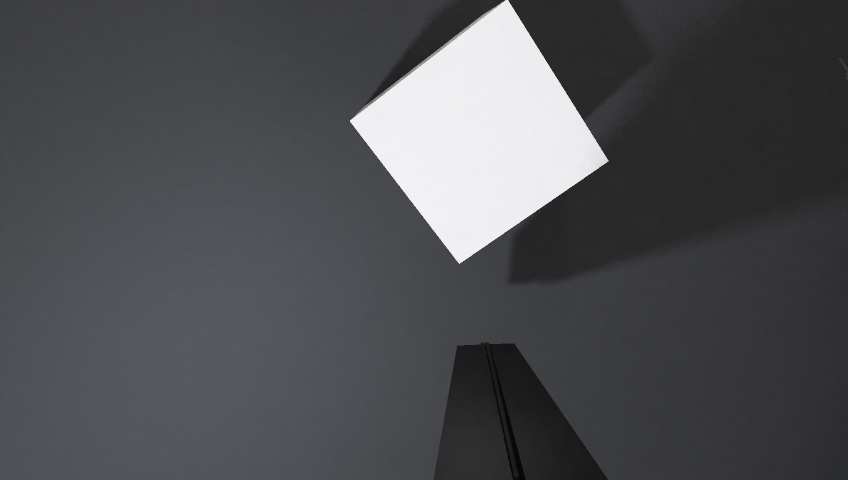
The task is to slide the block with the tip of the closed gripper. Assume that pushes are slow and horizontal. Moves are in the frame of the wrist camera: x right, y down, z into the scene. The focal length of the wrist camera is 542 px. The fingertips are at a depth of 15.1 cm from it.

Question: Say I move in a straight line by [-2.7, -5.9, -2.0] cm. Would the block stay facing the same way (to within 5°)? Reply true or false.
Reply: false

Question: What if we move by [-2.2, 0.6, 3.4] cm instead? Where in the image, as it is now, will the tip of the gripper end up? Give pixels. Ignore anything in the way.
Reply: [408, 357]

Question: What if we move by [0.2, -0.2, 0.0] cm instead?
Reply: [490, 354]
